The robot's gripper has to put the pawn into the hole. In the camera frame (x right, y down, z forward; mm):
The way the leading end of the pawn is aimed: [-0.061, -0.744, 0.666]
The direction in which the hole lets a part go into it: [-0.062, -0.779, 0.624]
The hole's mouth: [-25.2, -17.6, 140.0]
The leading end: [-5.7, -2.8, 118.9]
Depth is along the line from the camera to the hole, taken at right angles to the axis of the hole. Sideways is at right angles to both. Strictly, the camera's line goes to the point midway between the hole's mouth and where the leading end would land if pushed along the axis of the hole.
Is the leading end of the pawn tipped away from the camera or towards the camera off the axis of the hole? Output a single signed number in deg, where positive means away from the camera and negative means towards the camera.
3
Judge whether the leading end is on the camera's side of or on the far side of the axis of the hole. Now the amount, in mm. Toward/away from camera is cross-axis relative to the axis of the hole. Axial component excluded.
9.1 mm to the camera's side
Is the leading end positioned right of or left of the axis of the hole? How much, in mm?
17.1 mm right
